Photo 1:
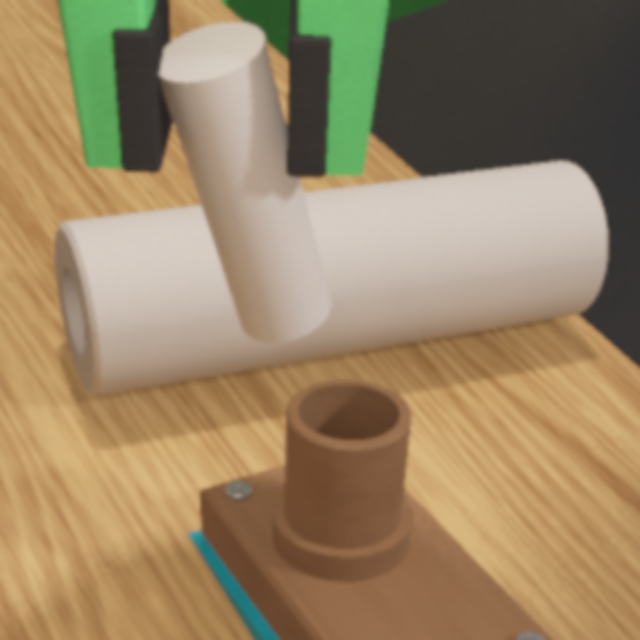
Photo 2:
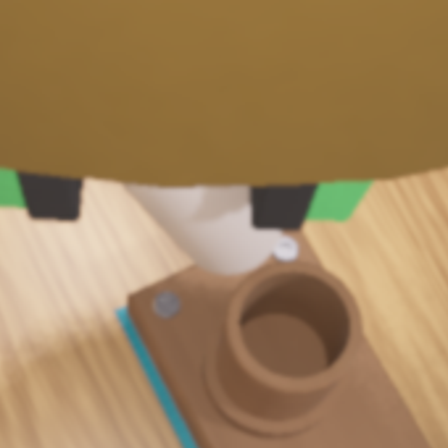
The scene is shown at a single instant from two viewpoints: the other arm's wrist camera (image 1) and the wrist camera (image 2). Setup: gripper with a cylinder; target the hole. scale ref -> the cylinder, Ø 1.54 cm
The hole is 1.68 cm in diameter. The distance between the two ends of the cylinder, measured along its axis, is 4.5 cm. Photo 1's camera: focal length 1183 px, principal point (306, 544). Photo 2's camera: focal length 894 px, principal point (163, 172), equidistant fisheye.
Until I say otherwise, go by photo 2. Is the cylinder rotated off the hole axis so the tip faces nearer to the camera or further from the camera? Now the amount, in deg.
13° further
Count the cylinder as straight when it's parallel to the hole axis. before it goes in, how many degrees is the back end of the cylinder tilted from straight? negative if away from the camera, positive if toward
+13°
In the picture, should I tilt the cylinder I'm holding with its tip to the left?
Yes
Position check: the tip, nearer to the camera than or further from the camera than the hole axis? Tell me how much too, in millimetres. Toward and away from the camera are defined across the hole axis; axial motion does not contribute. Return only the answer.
7.3 mm further
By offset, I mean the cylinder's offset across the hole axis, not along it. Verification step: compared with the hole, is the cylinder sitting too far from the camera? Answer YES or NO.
YES
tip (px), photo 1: (285, 311)
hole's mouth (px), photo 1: (349, 411)
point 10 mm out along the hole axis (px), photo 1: (352, 358)
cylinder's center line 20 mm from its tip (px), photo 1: (255, 209)
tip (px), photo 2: (229, 220)
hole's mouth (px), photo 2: (295, 323)
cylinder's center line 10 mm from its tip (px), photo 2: (216, 200)
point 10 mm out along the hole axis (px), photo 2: (306, 301)
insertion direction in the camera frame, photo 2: [-0.02, 0.47, 0.88]
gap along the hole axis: 12.1 mm
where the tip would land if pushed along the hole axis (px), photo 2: (222, 254)
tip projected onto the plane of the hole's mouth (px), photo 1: (283, 374)
